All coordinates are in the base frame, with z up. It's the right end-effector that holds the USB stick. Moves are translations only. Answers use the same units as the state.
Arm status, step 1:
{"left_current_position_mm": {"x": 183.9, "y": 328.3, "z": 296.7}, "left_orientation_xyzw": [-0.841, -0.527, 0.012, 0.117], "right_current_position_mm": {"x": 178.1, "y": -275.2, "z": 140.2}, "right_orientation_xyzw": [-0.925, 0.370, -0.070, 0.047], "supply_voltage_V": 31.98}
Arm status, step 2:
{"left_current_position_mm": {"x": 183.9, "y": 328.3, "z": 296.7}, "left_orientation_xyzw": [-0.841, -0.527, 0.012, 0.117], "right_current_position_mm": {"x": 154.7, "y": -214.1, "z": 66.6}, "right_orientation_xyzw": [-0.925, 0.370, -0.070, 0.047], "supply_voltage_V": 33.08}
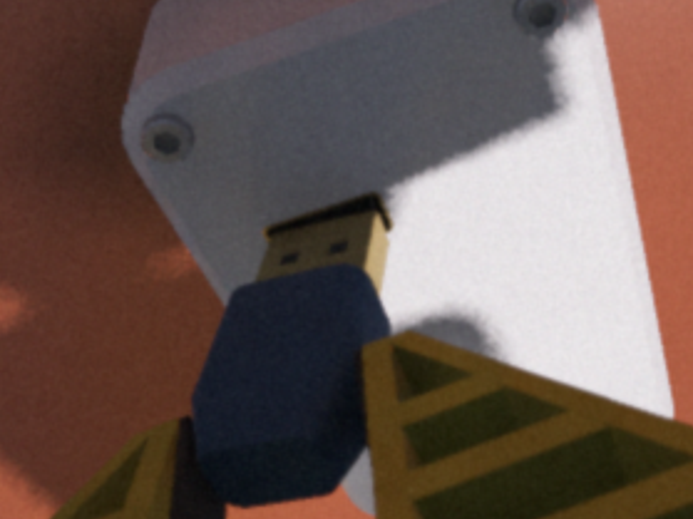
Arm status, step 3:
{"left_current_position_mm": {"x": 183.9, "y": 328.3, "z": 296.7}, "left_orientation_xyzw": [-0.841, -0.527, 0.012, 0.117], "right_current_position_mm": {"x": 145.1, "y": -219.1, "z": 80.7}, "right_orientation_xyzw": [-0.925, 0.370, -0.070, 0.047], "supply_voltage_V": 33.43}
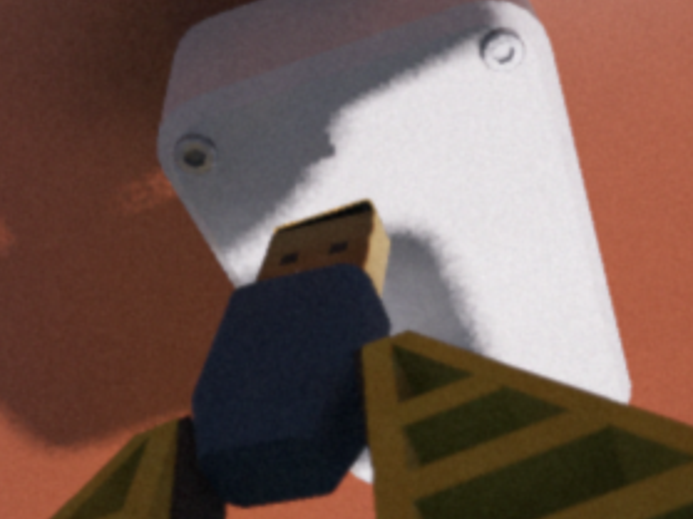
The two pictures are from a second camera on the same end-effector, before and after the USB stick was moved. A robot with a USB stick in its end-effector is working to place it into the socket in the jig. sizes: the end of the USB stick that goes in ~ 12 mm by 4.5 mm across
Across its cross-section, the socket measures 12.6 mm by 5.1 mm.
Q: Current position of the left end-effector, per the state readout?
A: {"x": 183.9, "y": 328.3, "z": 296.7}
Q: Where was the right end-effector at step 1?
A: {"x": 178.1, "y": -275.2, "z": 140.2}
